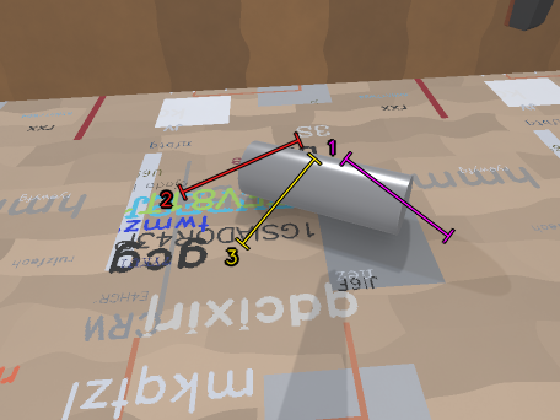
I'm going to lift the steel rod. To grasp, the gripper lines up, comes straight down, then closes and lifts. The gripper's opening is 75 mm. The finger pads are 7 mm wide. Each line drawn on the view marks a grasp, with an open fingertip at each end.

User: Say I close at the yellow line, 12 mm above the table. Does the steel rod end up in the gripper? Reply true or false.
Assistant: true
